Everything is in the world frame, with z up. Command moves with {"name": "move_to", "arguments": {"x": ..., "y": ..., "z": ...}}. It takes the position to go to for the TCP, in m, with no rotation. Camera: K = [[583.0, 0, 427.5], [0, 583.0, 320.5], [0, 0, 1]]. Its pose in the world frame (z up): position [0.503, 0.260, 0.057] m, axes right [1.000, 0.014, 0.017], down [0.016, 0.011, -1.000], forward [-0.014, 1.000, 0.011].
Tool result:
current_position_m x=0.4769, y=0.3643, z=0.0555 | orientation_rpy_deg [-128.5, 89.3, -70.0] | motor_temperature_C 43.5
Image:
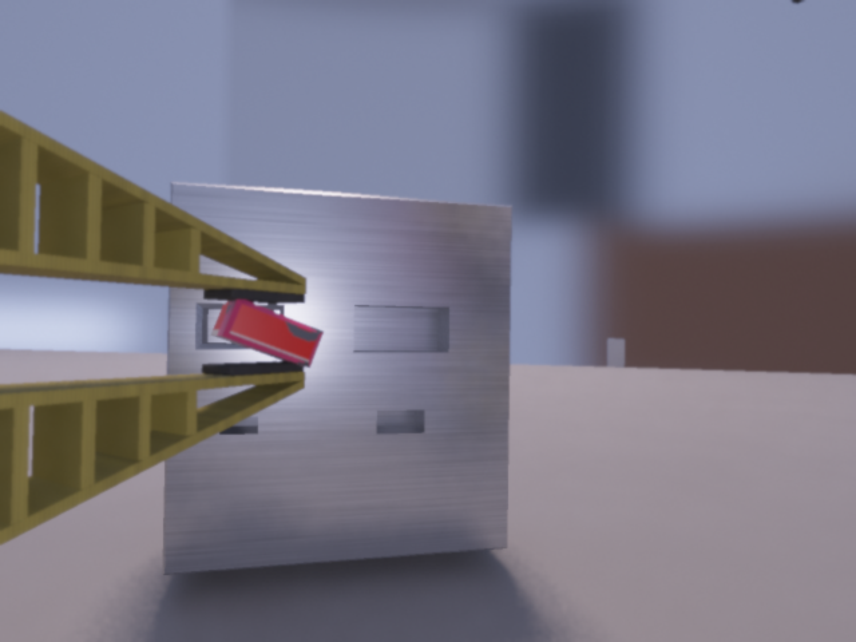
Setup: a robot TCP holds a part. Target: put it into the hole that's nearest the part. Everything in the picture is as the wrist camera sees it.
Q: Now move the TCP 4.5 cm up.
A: {"name": "move_to", "arguments": {"x": 0.4769, "y": 0.3643, "z": 0.1005}}

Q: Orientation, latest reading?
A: [-128.5, 89.3, -70.0]
